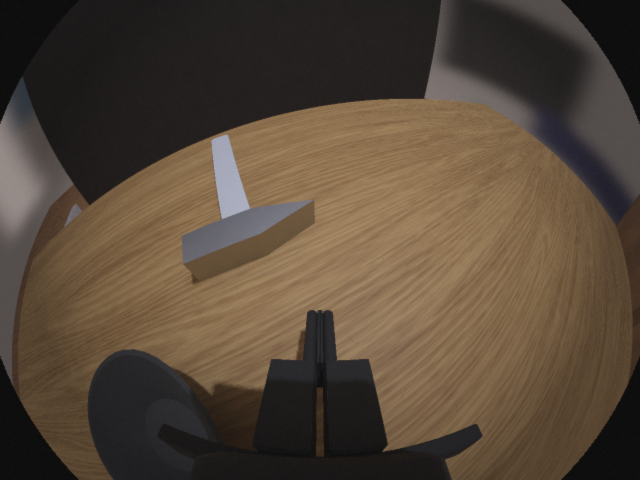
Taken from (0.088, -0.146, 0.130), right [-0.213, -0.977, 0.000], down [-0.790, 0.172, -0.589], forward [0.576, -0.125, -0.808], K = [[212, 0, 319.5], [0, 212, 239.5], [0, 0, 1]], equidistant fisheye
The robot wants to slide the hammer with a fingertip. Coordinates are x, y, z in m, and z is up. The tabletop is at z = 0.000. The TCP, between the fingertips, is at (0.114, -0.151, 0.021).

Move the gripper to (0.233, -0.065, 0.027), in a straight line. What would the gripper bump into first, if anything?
The hammer
